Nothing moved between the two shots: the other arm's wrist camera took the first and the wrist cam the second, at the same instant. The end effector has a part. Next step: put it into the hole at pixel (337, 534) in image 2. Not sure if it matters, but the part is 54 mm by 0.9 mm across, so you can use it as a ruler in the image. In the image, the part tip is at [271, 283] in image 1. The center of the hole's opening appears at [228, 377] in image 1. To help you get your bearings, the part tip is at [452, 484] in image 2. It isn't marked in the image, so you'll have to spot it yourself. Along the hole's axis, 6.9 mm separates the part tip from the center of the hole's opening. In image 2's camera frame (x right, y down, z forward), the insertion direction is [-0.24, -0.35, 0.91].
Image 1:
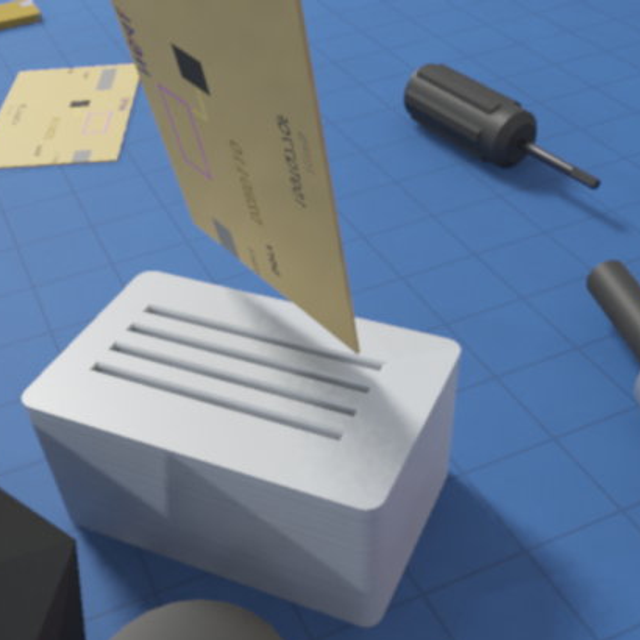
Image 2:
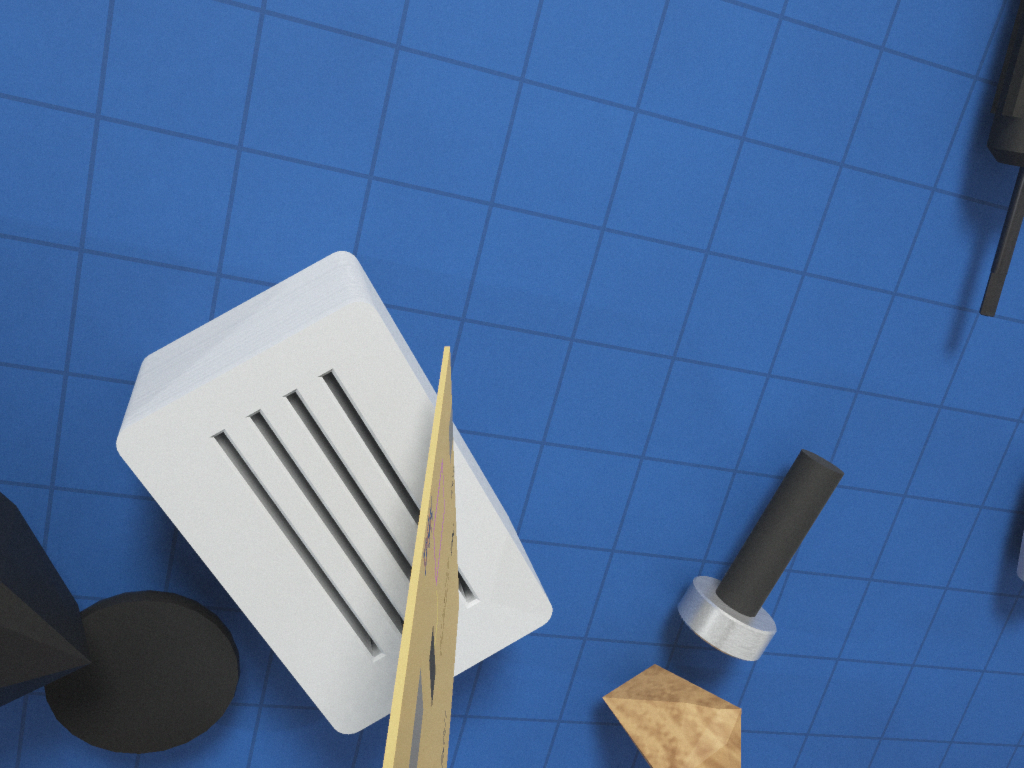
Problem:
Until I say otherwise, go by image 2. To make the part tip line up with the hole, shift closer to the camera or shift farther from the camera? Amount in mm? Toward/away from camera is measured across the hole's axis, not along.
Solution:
farther, 7 mm
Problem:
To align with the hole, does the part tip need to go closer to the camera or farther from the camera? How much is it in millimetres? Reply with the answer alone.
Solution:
farther, 7 mm
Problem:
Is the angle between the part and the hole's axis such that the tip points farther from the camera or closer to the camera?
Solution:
closer
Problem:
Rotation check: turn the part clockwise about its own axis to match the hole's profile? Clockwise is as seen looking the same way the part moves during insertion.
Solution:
no
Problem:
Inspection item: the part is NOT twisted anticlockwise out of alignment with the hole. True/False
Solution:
True
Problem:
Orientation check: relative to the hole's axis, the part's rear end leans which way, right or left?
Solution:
left
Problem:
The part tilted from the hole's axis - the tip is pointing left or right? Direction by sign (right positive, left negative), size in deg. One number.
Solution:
15
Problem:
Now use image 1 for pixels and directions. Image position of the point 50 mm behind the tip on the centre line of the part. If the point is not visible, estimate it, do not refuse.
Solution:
[212, 77]
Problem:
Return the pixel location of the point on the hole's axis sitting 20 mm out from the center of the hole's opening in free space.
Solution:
[215, 294]
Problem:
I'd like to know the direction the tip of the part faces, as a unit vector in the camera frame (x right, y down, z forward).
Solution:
[0.17, 0.47, 0.87]
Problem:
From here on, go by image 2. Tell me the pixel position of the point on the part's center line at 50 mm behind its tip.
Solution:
[430, 701]
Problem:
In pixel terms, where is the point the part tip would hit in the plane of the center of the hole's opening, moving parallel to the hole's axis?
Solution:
[445, 467]
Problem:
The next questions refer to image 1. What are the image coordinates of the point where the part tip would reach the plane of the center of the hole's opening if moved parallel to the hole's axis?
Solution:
[274, 310]
